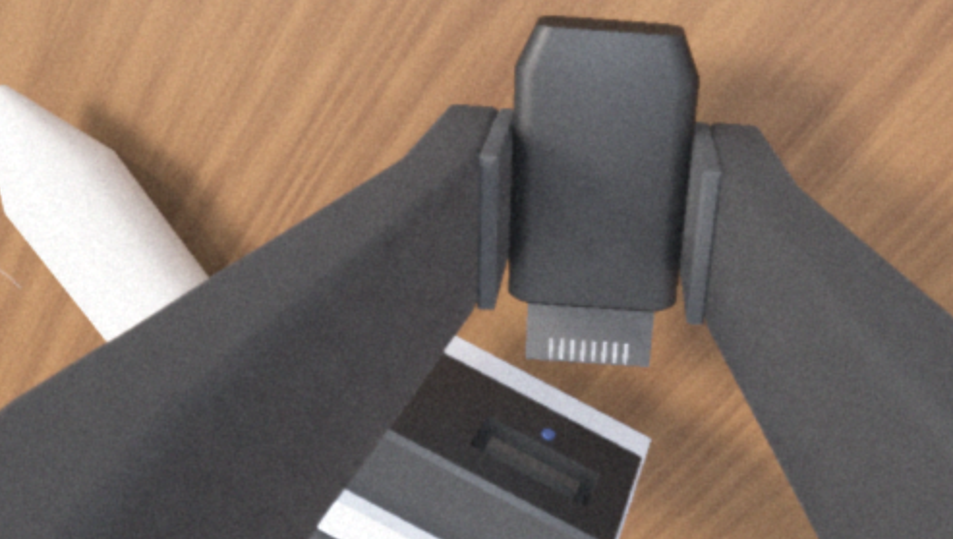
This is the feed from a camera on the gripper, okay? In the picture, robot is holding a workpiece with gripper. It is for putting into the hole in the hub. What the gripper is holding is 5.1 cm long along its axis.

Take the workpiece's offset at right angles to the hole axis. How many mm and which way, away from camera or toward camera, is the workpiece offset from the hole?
13.0 mm away from the camera.
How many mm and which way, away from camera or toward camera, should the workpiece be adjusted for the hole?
13.0 mm toward the camera.
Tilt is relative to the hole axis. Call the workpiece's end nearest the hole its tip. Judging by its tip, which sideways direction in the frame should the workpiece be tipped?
Left
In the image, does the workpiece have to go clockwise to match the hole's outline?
Yes.
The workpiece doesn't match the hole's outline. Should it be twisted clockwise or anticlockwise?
clockwise
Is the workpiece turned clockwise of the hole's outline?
No.
